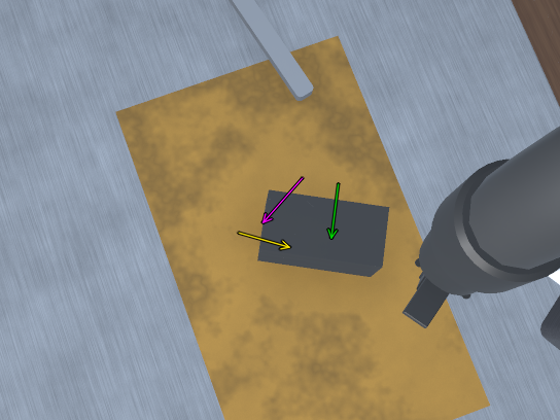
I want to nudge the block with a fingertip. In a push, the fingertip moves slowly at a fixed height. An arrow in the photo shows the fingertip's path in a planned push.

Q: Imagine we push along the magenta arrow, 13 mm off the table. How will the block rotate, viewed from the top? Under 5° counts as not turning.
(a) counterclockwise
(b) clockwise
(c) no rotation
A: a
